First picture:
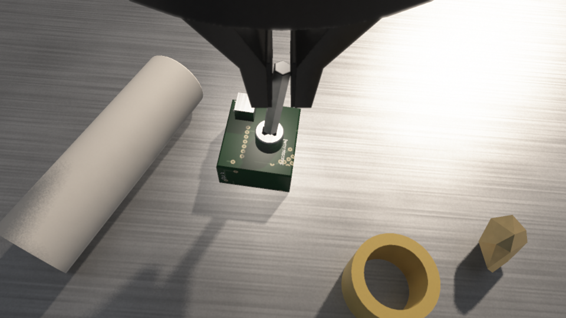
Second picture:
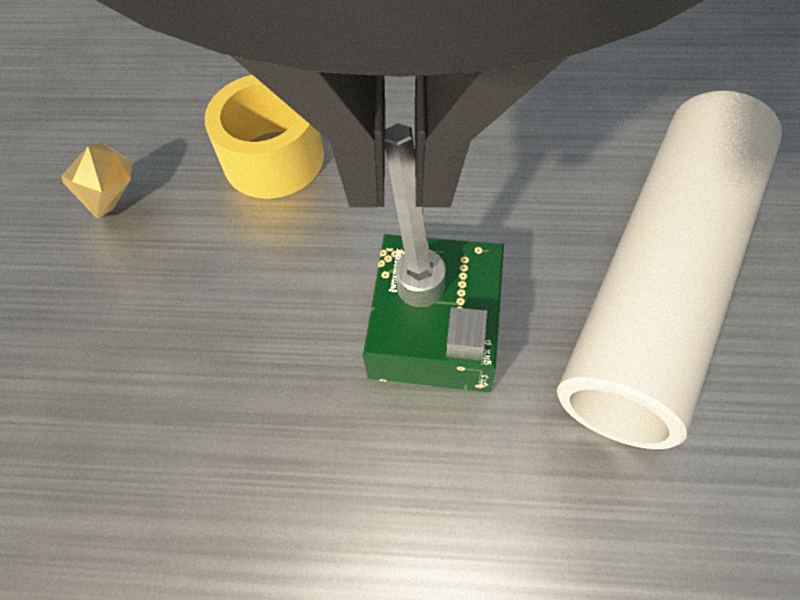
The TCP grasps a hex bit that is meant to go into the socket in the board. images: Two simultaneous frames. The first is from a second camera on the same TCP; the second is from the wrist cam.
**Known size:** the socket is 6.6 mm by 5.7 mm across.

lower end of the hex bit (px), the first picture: (270, 128)
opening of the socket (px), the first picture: (269, 131)
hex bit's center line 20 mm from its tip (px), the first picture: (276, 100)
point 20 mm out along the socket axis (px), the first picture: (270, 99)
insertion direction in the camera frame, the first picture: [-0.05, 0.48, 0.88]
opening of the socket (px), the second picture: (420, 268)
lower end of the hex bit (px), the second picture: (419, 264)
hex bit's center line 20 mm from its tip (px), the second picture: (409, 203)
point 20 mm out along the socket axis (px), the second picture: (418, 215)
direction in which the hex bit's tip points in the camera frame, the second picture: [0.12, 0.56, 0.82]
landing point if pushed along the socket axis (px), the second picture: (419, 268)
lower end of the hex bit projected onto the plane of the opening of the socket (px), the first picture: (270, 131)

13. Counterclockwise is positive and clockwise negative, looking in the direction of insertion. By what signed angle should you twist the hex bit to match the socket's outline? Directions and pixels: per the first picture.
-8°

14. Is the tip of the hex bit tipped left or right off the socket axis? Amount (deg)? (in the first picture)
4° left

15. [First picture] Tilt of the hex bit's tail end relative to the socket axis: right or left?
right

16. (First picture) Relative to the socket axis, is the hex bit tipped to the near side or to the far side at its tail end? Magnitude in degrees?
5° to the near side

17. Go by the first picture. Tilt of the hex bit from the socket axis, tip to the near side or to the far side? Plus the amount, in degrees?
5° to the far side

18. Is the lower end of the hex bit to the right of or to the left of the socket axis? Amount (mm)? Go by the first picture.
0.2 mm right
